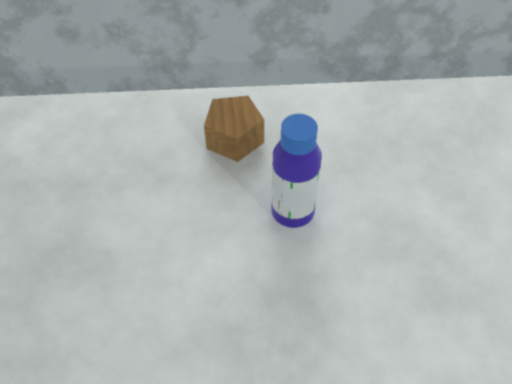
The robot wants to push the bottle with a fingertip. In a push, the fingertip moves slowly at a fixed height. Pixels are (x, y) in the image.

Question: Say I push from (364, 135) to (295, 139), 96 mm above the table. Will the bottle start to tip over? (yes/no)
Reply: yes
